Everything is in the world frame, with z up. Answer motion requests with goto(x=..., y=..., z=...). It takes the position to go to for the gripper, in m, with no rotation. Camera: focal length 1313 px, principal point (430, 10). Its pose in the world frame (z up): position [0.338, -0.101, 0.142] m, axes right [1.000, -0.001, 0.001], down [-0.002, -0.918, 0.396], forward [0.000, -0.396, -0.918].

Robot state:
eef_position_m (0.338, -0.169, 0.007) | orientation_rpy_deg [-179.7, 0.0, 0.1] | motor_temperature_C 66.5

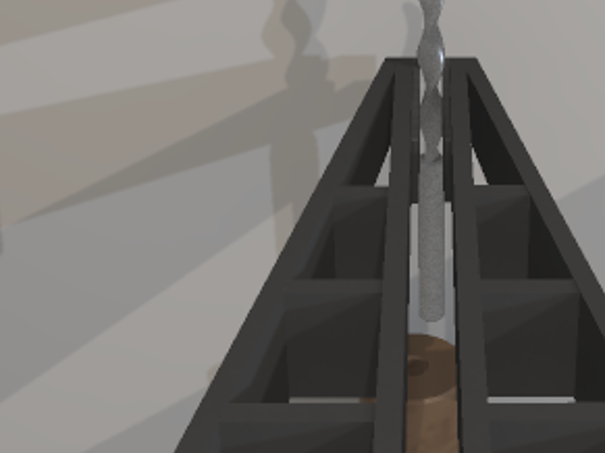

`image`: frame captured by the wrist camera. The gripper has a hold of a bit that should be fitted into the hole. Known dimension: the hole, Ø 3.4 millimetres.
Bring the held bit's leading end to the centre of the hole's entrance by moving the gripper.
goto(x=0.336, y=-0.178, z=0.005)

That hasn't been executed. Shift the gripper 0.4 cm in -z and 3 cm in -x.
goto(x=0.308, y=-0.169, z=0.003)
